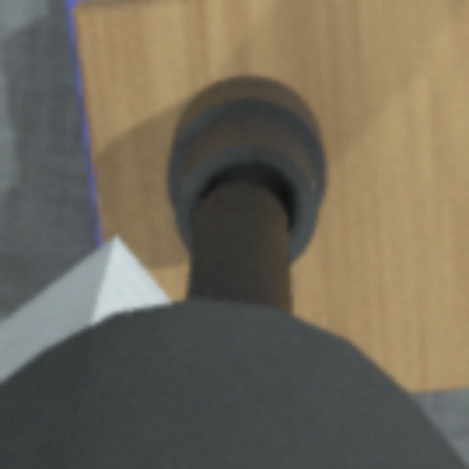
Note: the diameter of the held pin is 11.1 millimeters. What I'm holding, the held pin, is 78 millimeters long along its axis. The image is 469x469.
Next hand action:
Shift the held pin 0.7 mm right. Then slide it straight in.

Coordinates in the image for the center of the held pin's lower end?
[240, 227]

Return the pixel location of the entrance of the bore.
[246, 214]

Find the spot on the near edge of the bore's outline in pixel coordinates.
[246, 165]

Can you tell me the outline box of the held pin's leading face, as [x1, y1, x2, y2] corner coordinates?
[193, 182, 287, 271]

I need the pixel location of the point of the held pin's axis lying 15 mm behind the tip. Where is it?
[239, 267]

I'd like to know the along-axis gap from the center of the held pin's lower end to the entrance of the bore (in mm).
6.5

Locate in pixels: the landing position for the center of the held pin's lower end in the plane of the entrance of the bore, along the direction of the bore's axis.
[240, 211]

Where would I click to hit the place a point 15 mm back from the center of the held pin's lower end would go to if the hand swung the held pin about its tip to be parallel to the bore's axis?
[239, 267]

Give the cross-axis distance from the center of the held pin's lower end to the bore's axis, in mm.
0.7
